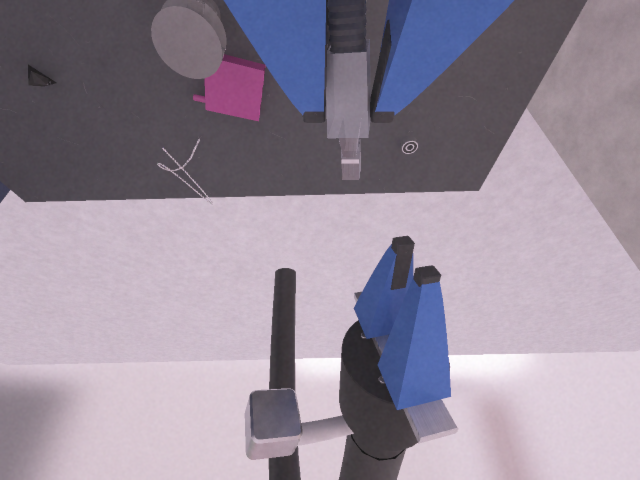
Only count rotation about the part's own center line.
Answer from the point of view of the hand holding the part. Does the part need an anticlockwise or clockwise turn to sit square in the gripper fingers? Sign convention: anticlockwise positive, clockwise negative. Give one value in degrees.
10
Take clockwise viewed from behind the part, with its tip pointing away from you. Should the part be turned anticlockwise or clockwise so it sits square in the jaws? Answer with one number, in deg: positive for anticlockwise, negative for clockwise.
10
